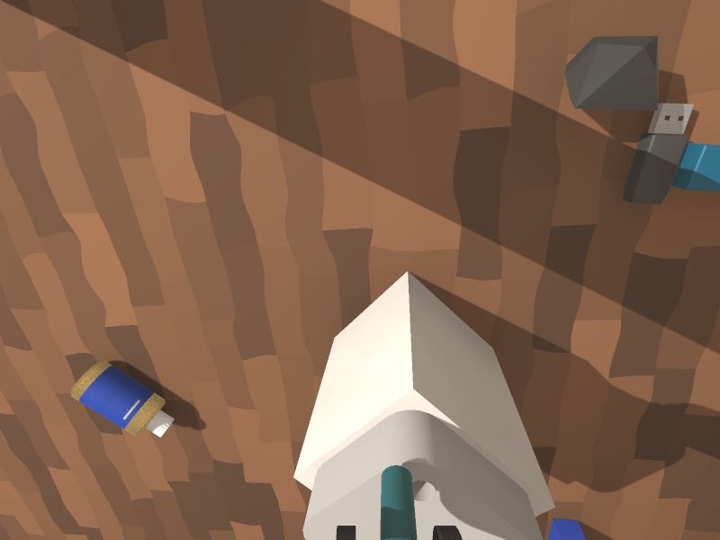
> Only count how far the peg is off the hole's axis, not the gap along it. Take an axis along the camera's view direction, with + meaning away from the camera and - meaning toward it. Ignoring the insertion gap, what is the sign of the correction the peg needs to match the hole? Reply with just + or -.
+

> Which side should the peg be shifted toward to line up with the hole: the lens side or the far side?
the far side

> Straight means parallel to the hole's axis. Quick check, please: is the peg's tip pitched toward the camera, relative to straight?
No

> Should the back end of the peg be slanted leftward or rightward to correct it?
It should be slanted leftward.

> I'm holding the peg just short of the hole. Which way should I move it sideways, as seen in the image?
Right.
